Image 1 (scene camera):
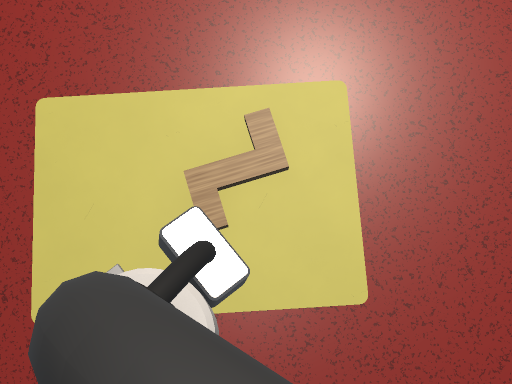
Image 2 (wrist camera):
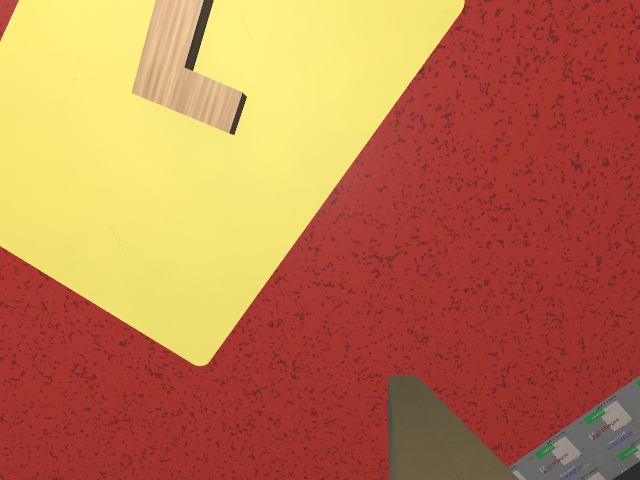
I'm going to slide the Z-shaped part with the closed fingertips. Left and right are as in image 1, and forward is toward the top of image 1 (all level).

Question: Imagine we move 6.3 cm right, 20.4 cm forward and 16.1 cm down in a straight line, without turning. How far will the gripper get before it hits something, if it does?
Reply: About 25.0 cm
